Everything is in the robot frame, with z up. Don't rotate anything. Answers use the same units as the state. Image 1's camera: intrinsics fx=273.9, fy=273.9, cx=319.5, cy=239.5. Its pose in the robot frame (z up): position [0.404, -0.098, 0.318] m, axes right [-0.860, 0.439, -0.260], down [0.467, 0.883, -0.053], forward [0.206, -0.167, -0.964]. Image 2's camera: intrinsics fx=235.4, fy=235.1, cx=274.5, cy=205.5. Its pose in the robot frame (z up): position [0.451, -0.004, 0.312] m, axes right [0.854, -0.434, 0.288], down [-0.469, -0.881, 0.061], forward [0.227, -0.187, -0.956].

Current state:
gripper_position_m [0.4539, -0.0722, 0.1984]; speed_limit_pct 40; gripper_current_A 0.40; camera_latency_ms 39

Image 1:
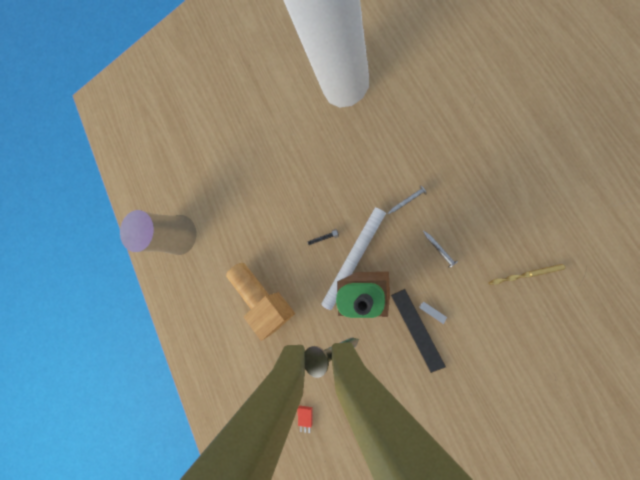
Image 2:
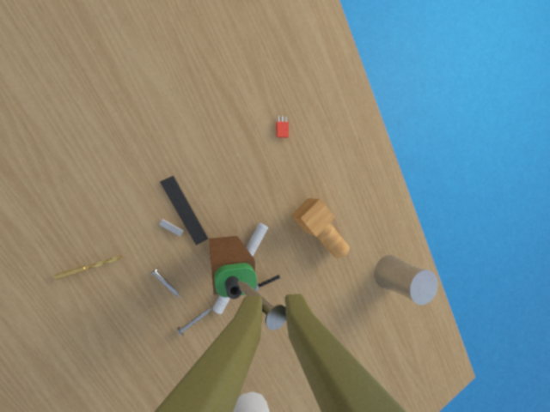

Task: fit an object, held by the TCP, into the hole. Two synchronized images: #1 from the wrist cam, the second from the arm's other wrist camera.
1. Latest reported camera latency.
39 ms
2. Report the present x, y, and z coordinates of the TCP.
[0.4539, -0.0722, 0.1984]
